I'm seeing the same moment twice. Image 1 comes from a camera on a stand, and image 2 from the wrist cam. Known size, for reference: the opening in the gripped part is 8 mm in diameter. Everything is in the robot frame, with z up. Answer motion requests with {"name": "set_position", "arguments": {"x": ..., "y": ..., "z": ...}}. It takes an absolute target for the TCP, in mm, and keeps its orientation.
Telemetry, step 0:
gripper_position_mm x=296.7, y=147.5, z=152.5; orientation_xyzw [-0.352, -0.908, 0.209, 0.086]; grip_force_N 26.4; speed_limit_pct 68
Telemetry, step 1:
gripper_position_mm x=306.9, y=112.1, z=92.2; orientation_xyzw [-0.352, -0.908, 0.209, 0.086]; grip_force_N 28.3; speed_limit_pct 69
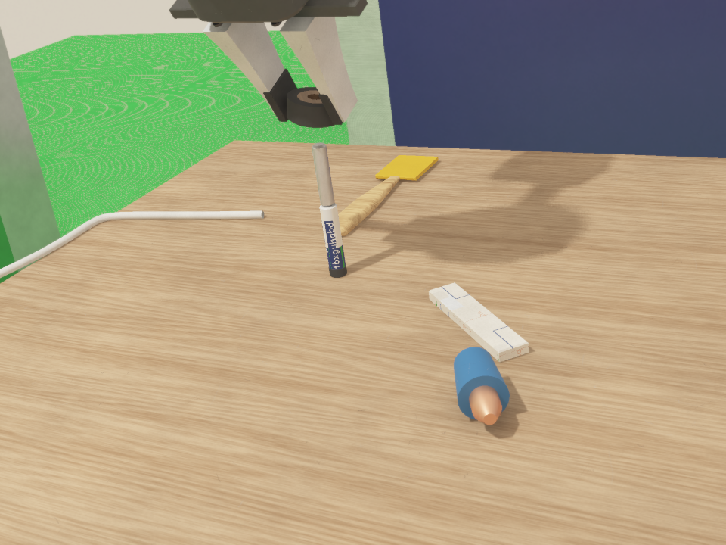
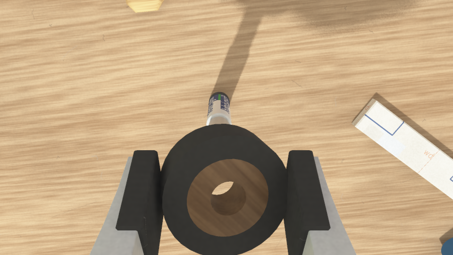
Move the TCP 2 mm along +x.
{"name": "set_position", "arguments": {"x": 308.9, "y": 112.1, "z": 92.2}}
